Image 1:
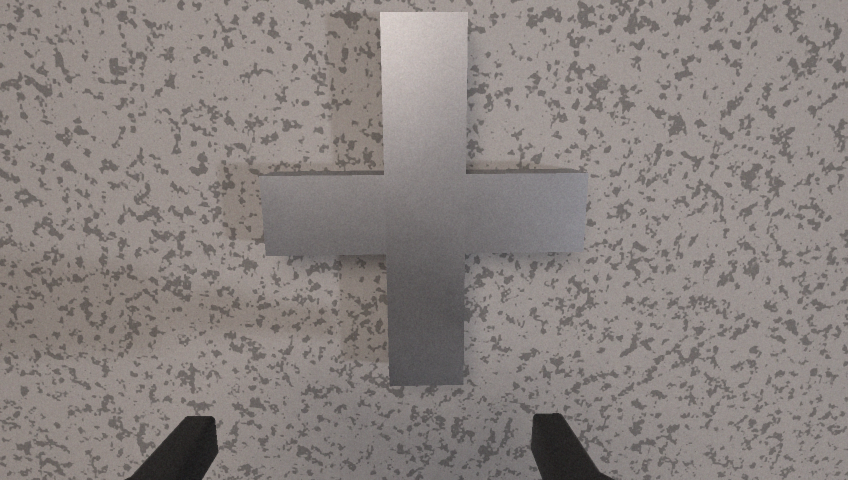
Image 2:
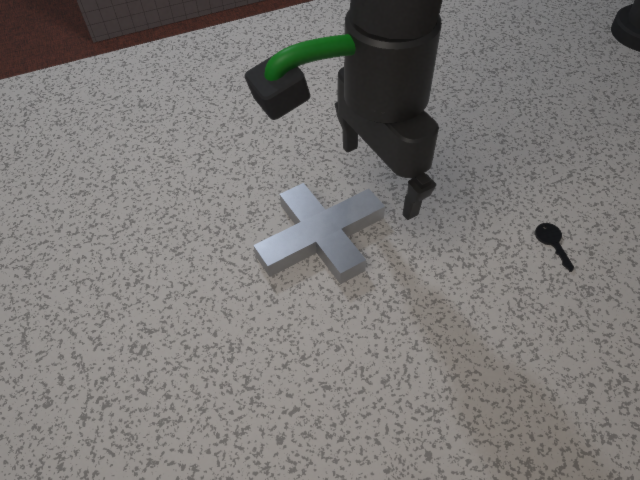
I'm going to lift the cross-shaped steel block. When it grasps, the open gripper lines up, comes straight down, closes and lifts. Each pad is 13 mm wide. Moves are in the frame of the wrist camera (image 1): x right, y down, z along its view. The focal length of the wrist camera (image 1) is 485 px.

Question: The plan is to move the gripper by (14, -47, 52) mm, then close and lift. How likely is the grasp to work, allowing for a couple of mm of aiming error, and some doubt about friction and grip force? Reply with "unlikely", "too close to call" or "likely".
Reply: too close to call

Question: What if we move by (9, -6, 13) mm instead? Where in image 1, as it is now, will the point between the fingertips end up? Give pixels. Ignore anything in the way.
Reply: (407, 399)

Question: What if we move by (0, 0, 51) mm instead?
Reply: (388, 381)

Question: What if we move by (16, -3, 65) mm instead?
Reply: (428, 365)

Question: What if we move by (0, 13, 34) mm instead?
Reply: (385, 431)

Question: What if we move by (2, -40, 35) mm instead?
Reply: (389, 283)

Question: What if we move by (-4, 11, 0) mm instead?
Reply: (361, 473)
